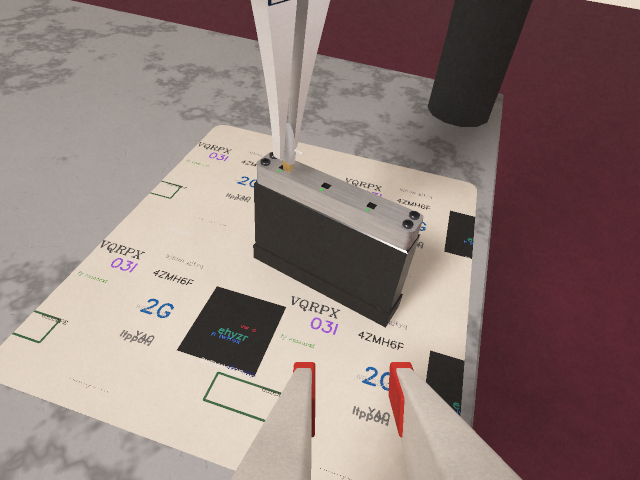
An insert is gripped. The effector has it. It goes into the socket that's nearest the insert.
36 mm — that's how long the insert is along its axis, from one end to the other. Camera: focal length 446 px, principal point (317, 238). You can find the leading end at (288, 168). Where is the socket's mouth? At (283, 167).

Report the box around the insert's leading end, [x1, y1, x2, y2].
[283, 164, 294, 172]
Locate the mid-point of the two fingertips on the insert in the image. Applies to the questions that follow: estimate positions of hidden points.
(285, 152)
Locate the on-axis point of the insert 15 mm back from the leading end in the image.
(286, 151)
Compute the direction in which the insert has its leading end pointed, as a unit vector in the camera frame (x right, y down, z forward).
[0.03, 0.59, 0.81]
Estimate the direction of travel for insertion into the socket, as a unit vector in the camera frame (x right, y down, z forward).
[-0.08, 0.72, 0.69]
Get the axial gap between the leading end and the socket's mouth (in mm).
6.2
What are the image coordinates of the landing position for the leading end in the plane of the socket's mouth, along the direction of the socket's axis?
(288, 176)
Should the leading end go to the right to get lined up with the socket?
No
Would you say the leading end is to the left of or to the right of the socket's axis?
Right
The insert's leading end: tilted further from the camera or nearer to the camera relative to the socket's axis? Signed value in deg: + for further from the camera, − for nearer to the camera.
10
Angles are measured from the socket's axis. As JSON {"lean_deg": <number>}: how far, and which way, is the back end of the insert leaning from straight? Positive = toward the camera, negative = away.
{"lean_deg": 10}
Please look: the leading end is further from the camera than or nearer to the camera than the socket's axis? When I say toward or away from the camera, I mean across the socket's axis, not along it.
Nearer
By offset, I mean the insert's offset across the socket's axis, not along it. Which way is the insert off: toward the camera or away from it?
Toward the camera, 10.2 mm.
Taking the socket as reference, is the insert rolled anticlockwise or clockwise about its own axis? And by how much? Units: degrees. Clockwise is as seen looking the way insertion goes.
Hard to tell from this view: probably between 16 deg clockwise and 37 deg anticlockwise. A closer look or another angle would help.
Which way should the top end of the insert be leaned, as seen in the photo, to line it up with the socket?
Right
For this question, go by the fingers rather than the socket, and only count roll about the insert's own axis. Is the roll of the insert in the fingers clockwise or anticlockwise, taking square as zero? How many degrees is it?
Unclear from this view: somewhere between 26 deg clockwise and 27 deg anticlockwise. I'd look again from closer, or from another side.
